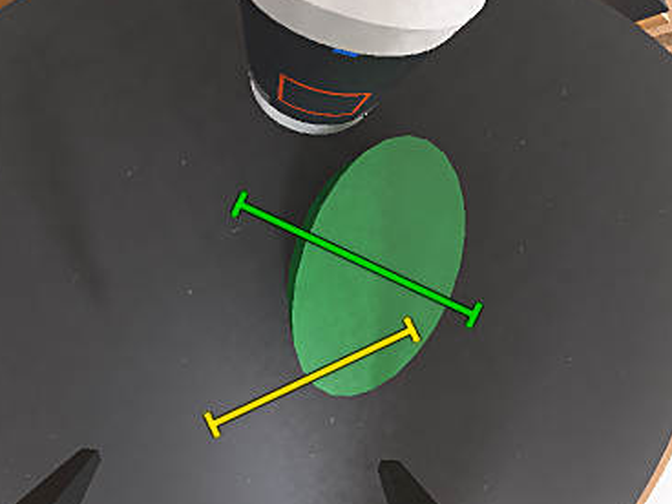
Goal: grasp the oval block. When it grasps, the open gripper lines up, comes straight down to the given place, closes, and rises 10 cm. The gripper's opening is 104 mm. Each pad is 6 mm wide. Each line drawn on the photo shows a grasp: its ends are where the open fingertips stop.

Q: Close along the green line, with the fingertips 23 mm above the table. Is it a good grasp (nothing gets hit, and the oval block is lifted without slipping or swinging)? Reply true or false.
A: true
